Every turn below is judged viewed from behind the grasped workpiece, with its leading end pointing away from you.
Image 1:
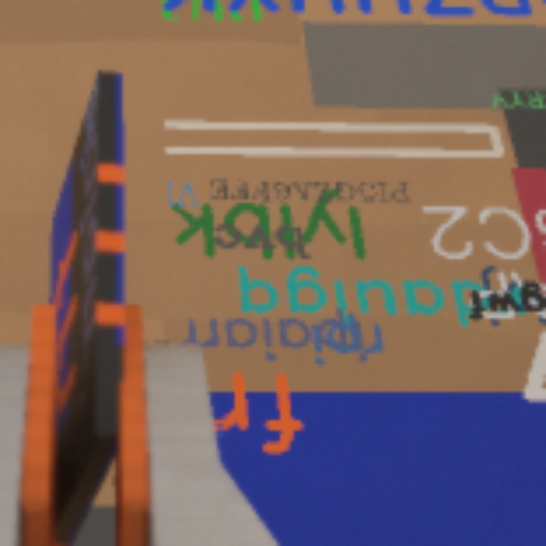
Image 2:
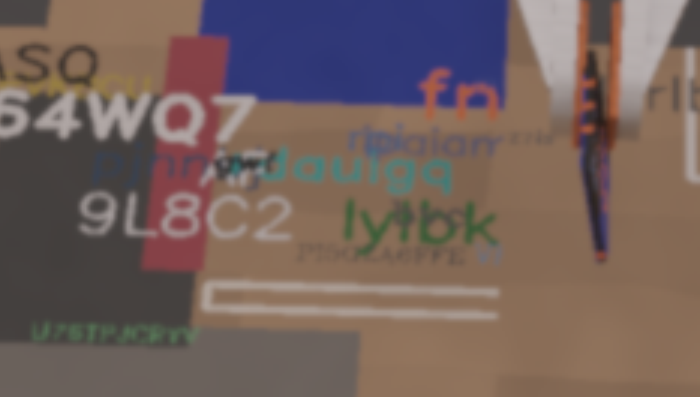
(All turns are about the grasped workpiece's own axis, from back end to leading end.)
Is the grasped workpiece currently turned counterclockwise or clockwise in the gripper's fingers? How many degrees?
Clockwise, 9.8°
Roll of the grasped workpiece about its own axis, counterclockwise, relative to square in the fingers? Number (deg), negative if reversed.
-9.8
